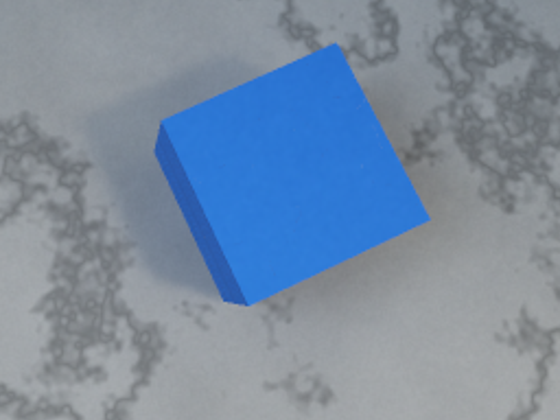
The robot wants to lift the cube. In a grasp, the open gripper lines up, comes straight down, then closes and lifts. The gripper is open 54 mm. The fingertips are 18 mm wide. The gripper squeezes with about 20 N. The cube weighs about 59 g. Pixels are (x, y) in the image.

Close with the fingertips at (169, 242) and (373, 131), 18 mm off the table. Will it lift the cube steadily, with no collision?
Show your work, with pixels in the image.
Way in: clear.
The fingers overlap it by 22 mm from their tips.
Width at the pads: 40 mm
Once gripped, the pads press on it head-on.
Weight: about 59 g
Center of mass: (275, 181), 1 mm horizontally from the middle of where it's gripped
The pads can hold that.
Answer: Yes.
